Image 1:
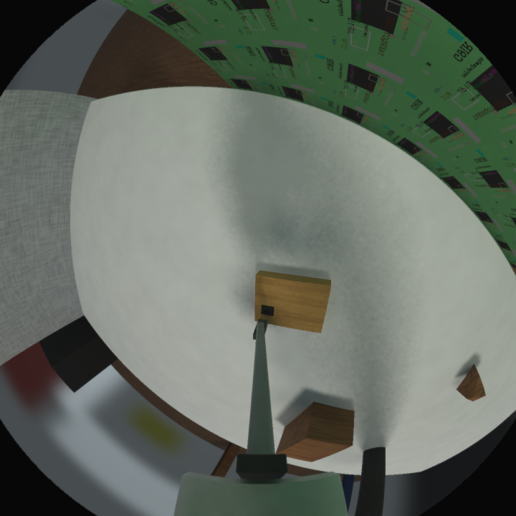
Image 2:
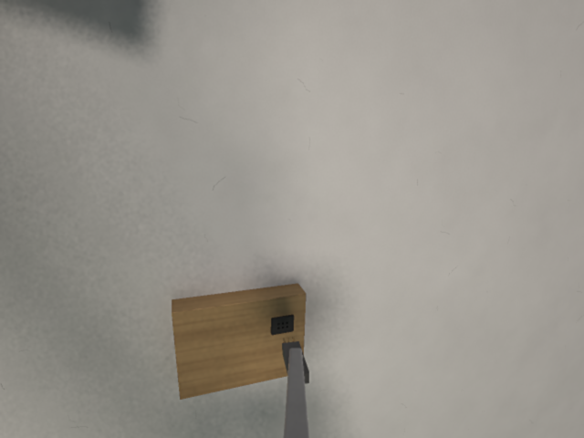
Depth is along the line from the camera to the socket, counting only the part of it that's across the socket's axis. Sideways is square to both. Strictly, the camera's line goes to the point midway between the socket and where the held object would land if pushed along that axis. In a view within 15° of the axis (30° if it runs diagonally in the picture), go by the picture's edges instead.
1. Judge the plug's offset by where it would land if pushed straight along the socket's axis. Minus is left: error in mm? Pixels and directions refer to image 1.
0.9 mm
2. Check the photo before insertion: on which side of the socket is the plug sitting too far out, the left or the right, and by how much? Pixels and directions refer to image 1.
The right, 0.9 mm
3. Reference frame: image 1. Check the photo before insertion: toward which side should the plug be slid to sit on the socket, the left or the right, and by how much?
The left, 0.9 mm
